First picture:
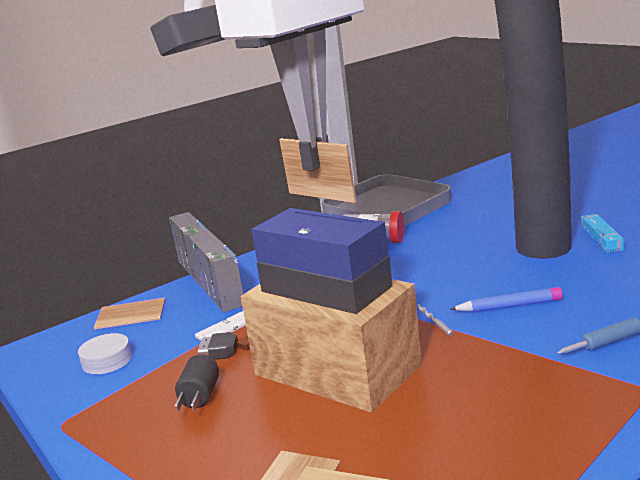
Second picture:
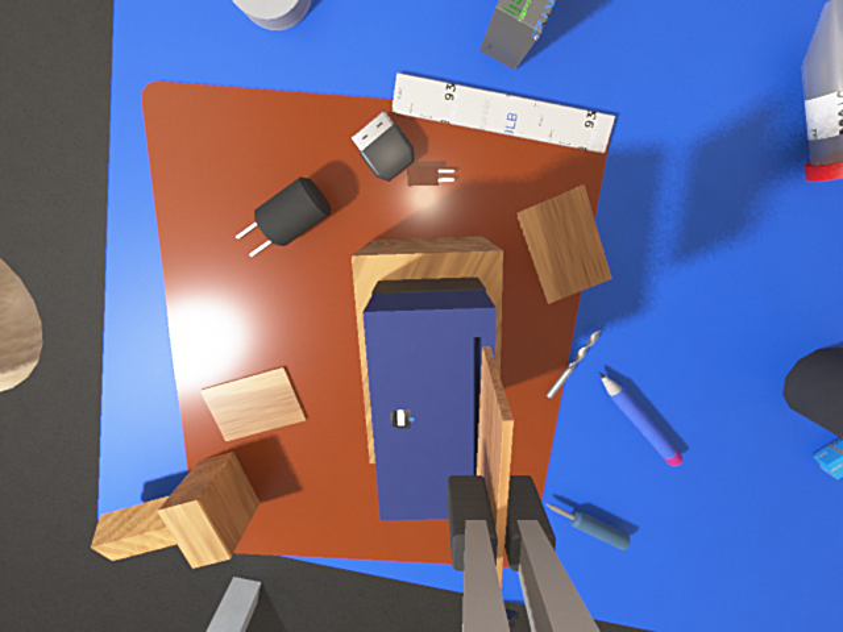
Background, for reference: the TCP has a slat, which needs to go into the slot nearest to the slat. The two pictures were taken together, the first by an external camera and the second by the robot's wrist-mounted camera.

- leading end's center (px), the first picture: (321,197)
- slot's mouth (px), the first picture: (327,217)
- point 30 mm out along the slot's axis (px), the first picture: (322,180)
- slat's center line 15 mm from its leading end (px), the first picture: (318,179)
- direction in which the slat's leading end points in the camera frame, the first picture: [0.16, 0.90, 0.40]
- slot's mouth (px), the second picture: (477,416)
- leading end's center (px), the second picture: (481,434)
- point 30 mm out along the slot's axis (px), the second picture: (489,468)
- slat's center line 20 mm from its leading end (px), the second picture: (488,473)
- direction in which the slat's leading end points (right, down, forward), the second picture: [0.04, -0.29, 0.96]
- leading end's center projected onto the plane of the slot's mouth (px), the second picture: (476,410)
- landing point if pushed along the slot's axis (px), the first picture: (324,216)
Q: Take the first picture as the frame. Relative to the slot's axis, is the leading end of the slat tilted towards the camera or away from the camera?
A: away
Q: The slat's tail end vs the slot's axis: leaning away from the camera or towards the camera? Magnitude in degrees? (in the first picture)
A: 1.8 degrees towards
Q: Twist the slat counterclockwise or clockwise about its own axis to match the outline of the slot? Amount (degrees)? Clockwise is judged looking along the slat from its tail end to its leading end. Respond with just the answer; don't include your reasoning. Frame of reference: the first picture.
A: 2.0 degrees counterclockwise
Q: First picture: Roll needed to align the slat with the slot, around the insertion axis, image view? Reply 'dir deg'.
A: ccw 2.0
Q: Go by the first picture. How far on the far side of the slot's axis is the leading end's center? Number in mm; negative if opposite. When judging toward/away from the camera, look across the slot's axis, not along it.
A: 1.5
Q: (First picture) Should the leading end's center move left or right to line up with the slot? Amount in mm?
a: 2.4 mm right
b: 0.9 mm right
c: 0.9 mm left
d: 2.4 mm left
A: a
